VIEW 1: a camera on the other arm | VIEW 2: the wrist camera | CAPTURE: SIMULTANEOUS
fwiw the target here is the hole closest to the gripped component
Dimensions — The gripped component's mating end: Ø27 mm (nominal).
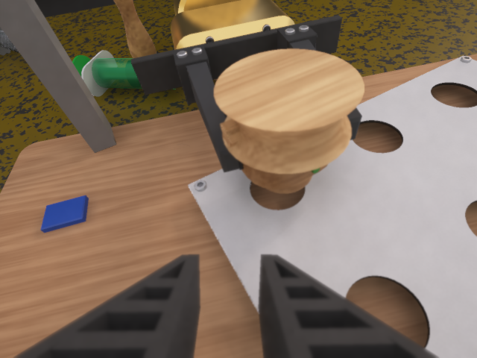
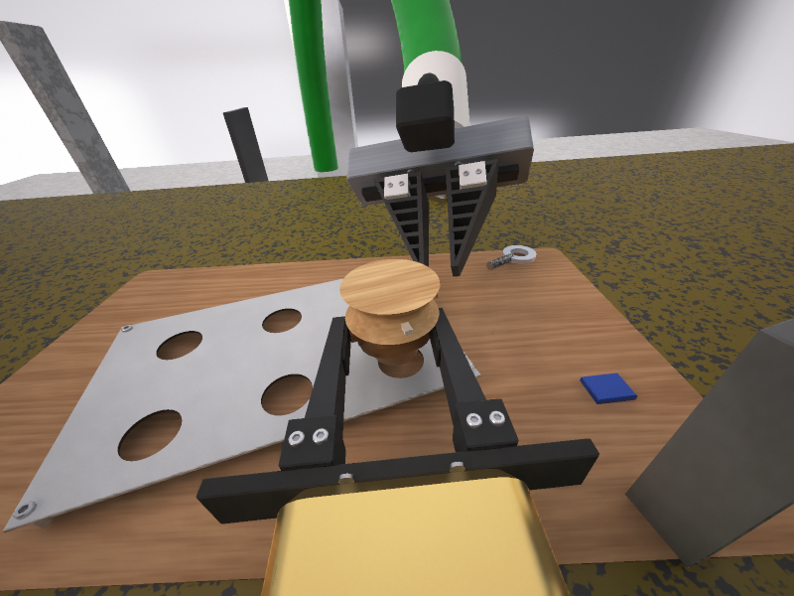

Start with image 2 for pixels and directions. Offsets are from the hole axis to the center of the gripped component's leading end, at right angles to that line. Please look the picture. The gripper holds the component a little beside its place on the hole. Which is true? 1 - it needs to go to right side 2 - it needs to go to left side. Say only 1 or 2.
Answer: 1
